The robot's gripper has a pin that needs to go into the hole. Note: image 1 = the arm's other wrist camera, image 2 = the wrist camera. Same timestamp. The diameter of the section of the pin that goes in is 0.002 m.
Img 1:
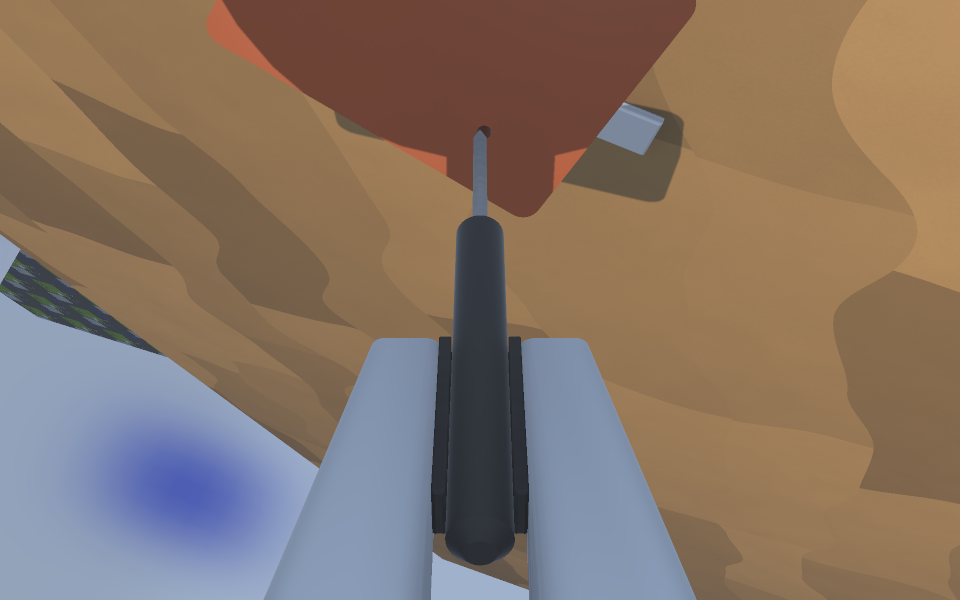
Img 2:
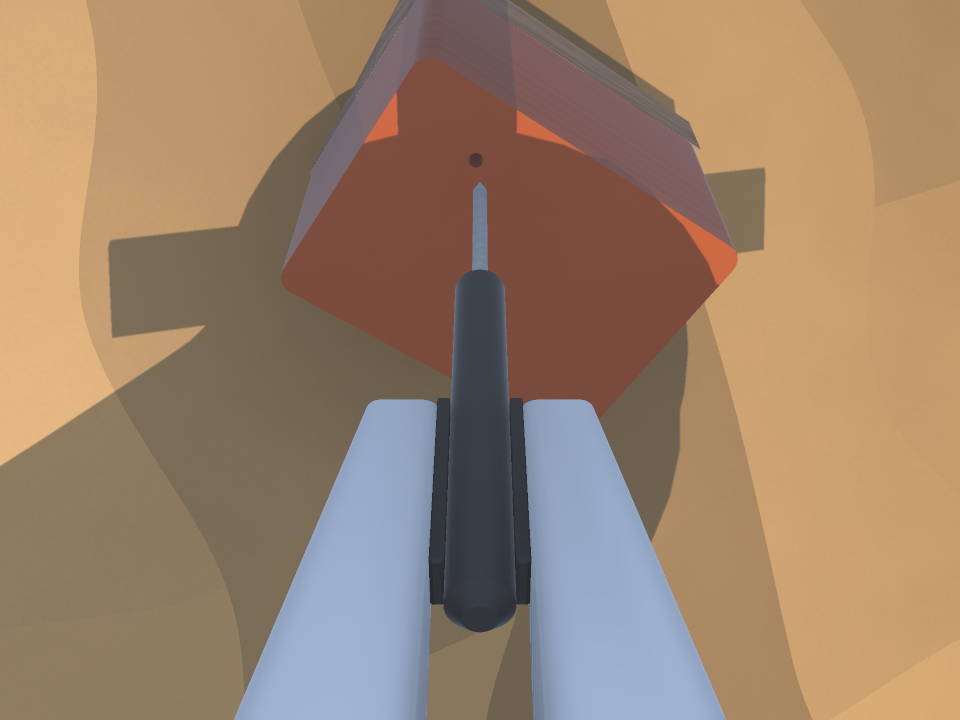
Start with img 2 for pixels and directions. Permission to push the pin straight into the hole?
Not yet. Move the pin 0.6 mm left and 2.0 mm toward the camera. Then slide it straight in.
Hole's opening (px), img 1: x=483, y=132
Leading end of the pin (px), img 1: x=480, y=130
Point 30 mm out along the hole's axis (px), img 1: x=484, y=229
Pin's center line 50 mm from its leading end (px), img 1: x=480, y=320
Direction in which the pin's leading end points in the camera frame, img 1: [0.00, -0.57, 0.82]
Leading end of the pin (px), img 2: x=479, y=183
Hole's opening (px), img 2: x=475, y=160
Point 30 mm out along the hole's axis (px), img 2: x=475, y=257
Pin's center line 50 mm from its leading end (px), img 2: x=479, y=378
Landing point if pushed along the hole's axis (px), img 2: x=479, y=172
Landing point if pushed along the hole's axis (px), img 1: x=480, y=120
